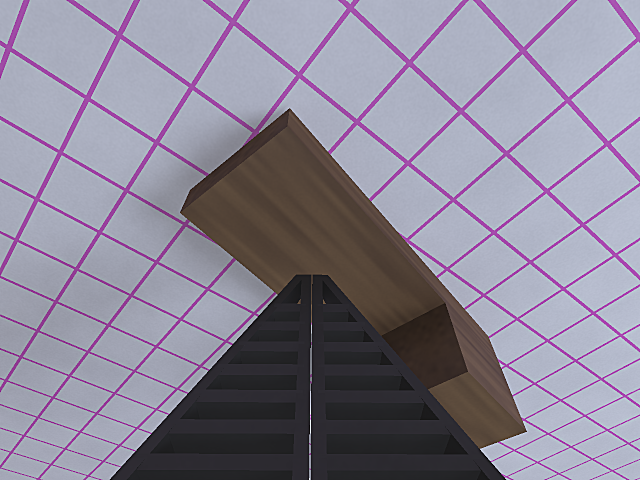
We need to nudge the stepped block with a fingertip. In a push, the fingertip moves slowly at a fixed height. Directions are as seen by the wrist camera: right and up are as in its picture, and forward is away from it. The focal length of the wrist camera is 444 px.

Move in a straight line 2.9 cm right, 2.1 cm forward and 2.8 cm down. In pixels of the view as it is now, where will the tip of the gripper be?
[407, 368]

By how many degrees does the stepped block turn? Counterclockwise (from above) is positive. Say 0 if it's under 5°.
0

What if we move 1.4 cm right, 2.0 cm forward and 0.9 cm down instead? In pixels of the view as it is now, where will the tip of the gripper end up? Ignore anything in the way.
[360, 305]
